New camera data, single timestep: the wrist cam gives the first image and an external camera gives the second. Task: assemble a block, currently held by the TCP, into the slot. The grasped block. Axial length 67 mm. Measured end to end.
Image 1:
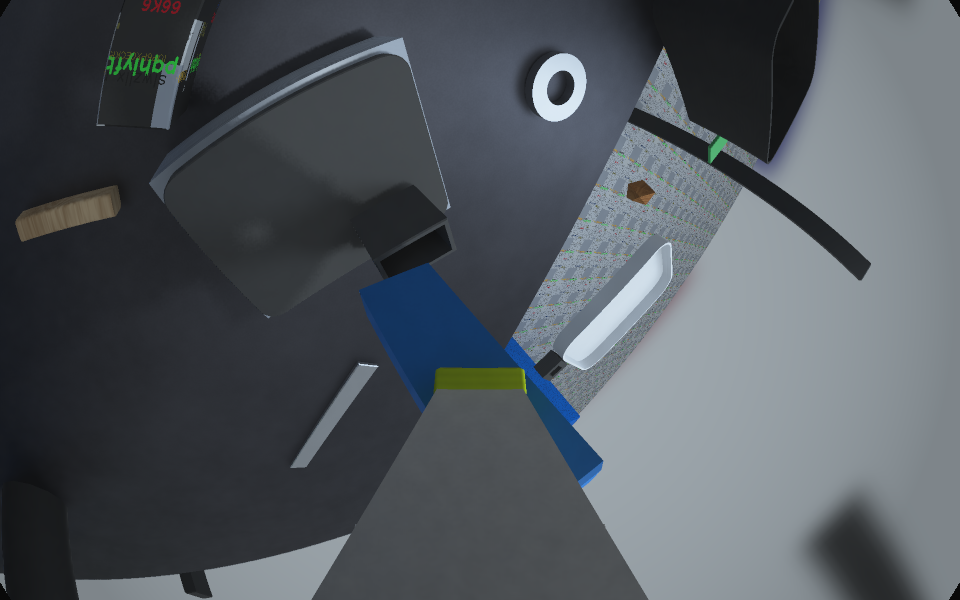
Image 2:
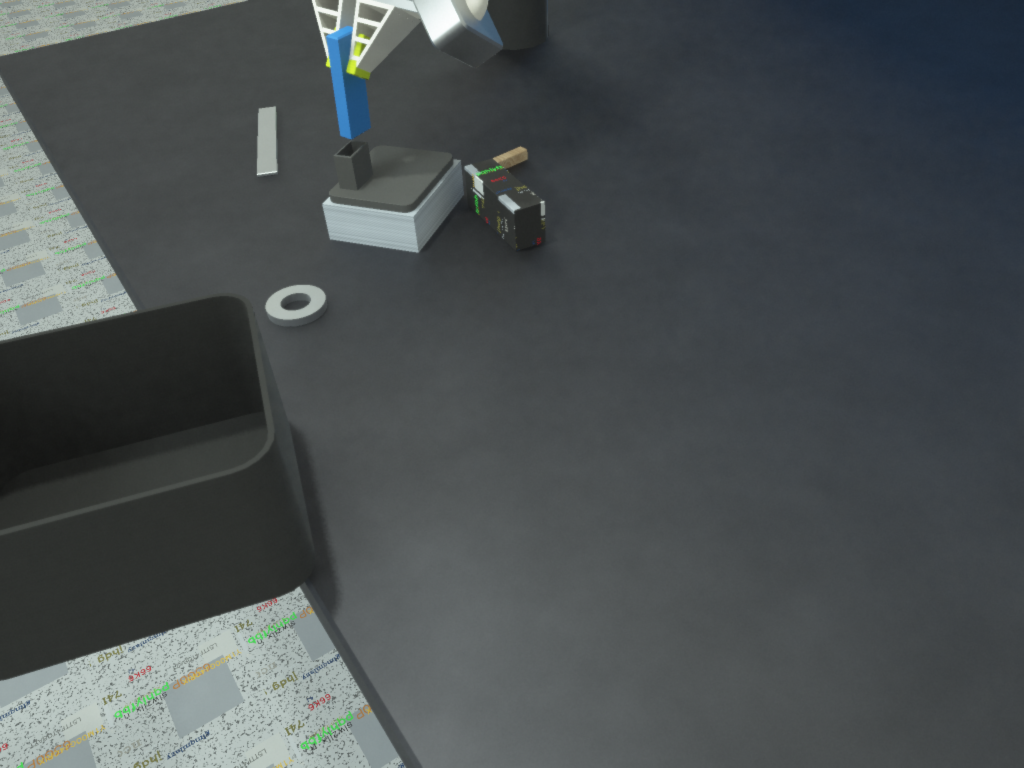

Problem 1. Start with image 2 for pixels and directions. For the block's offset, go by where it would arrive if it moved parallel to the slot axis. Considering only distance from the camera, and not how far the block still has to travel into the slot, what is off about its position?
It is too far from the camera

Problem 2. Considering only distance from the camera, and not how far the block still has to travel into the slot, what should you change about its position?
Move it closer to the camera

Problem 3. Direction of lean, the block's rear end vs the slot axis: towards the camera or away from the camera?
towards

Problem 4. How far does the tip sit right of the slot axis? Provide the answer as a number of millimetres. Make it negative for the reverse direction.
5.3

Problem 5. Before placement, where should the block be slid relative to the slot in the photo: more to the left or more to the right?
It should be slid more to the left.

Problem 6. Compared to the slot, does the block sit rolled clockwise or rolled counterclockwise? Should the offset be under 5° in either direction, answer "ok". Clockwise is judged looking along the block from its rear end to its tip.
clockwise

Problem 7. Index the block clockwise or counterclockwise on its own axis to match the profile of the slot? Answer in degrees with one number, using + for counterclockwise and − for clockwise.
13

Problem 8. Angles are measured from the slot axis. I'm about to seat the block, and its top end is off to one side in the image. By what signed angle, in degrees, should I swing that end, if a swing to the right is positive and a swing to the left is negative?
-3°

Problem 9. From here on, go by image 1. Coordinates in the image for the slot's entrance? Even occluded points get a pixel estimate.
(417, 255)

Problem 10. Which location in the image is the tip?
(395, 287)

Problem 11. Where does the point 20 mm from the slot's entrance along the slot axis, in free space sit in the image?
(451, 298)

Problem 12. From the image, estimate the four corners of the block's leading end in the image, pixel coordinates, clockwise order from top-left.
(361, 289), (423, 264), (426, 285), (368, 309)

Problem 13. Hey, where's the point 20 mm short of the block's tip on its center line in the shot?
(428, 334)

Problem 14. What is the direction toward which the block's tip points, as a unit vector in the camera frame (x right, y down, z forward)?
[-0.54, -0.58, 0.61]

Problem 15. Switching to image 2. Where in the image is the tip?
(355, 132)

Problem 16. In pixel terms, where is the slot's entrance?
(350, 148)

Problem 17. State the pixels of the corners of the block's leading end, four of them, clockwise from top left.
(342, 136), (360, 126), (369, 129), (351, 139)

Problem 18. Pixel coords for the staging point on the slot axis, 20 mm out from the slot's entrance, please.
(345, 119)

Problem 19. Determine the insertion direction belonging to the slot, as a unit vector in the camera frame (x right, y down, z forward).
[0.05, 0.76, 0.65]

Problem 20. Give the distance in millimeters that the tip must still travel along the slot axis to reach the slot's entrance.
6.5 mm

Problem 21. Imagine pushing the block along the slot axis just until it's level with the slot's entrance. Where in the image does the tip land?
(357, 142)

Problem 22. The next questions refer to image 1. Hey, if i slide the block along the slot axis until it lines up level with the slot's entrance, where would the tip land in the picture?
(387, 273)

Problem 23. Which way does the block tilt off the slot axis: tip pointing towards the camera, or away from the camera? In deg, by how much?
4° away
